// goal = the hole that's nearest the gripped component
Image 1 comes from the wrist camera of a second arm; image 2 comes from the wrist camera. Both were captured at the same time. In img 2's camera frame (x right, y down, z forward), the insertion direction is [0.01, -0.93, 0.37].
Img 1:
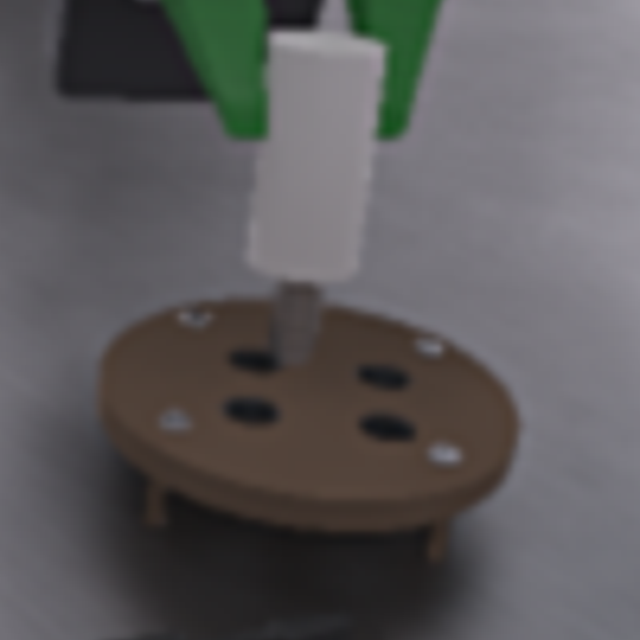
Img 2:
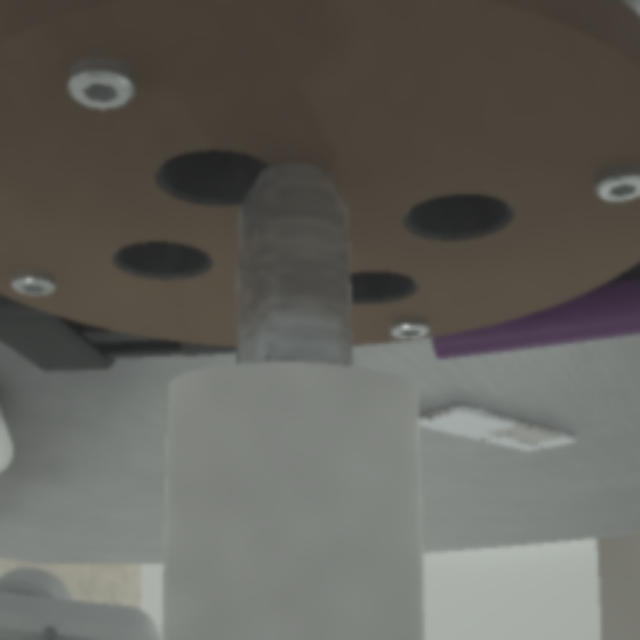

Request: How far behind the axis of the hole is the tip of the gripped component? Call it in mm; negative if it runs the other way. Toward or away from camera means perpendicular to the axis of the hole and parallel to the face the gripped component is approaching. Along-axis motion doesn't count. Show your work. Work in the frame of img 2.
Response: Img 2: leading end at (293, 179), hole at (216, 179)
Img 1: leading end at (289, 358), hole at (256, 360)
Let g be the gap along the axis, d the offset away from img 2's camera, and s the offset to the right in img 2
s ≈ 7.0 mm
In img 2 it looks -0.2 mm out along the axis: 0.89 g + 0.45 d - 0.02 s = -0.2
In img 1 it looks 1.3 mm out along the axis: 0.9 g - 0.41 d + 0.14 s = 1.3
Solving: g = 0.2 mm, d = -0.4 mm
So: -0.4
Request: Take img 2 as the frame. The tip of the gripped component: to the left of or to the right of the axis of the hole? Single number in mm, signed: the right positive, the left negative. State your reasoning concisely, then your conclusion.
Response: Leading end at (293, 179), hole at (216, 179)
Gap along the axis ≈ 0.1 mm
Pushed straight in, it lands at (293, 178)
Its miss has a component of 76.9 px to the right
Scale that way ≈ 10.96 px/mm
Offset = 76.9 / 10.96 = 7.0 mm
So: 7.0
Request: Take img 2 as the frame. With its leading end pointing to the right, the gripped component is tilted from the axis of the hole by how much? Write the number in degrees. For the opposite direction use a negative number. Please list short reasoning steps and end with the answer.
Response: Leading end at (293, 179)
30 mm back along its center line: (295, 512)
If it were straight, that would be at (295, 512)
The difference has a component of 0.0 px to the left
At about 12.32 px/mm, that's 0.0 / 12.32 = 0.0 mm
Its tail end leans asin(0.0 / 30) = 0° that way
So: 0
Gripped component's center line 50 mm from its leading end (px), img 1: (320, 113)
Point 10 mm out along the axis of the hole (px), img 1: (261, 313)
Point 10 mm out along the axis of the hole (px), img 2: (213, 281)
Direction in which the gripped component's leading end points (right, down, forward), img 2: [0.01, -0.93, 0.37]
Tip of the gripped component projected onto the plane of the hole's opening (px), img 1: (289, 358)
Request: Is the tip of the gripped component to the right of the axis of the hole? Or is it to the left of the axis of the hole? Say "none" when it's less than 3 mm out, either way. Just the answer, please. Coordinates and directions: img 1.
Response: Right
